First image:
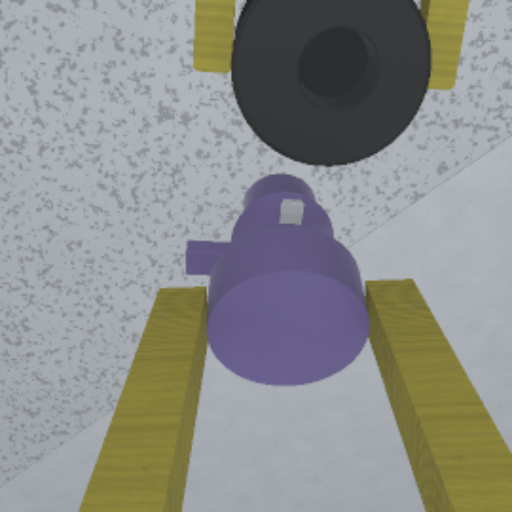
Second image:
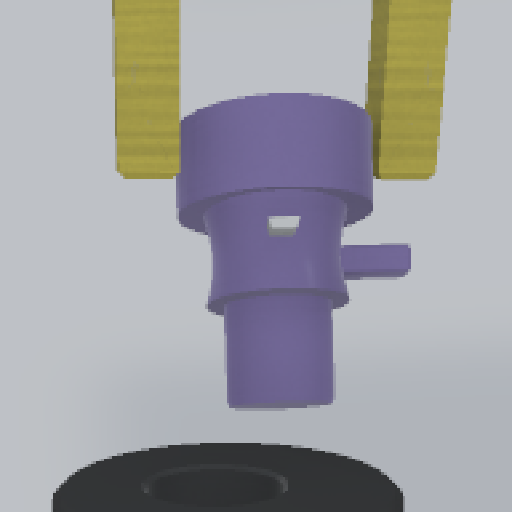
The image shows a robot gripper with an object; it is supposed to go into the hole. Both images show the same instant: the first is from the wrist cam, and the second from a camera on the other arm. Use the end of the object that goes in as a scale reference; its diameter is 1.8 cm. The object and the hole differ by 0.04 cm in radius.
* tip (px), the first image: (279, 202)
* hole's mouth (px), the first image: (338, 69)
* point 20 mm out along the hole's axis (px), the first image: (350, 83)
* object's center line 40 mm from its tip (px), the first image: (286, 314)
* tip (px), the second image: (280, 405)
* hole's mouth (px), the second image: (215, 483)
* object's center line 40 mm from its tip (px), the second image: (273, 163)
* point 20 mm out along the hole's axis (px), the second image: (214, 337)
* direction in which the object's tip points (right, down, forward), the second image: [0.04, 1.00, 0.03]
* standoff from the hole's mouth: 3.7 mm
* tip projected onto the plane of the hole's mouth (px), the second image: (280, 427)
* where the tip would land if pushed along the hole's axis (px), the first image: (278, 198)

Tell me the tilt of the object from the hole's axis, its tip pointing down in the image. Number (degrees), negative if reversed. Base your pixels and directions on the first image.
-17

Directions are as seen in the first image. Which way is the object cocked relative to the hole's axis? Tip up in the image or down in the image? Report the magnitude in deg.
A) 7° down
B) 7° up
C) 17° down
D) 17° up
D

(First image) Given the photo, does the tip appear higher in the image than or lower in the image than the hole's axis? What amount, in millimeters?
lower, 31.6 mm

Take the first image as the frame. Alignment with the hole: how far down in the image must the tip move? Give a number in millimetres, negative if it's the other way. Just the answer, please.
-31.6
